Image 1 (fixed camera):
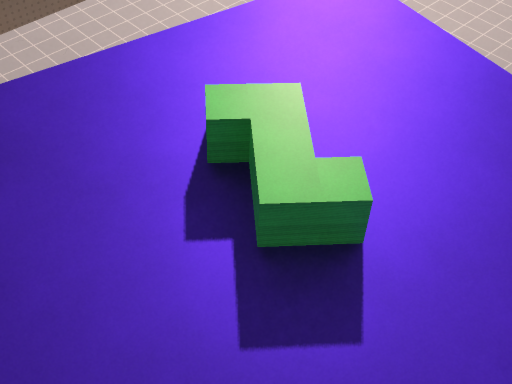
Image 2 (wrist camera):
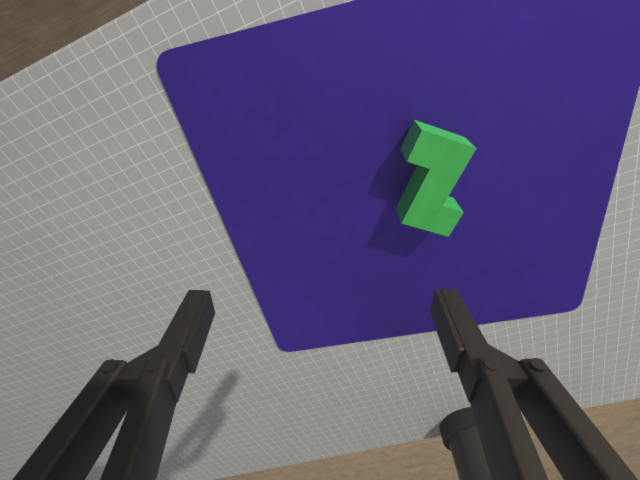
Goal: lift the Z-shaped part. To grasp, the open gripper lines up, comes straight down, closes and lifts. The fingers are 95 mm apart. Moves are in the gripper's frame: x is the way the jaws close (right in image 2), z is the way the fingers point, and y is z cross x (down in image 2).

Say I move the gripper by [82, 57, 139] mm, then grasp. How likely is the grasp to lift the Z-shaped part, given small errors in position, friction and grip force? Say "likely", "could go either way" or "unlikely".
unlikely

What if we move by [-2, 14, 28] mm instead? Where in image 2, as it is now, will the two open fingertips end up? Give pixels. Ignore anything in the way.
[226, 283] and [408, 282]

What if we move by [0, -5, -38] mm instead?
[182, 369] and [463, 368]

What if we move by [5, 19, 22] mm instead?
[239, 298] and [423, 297]
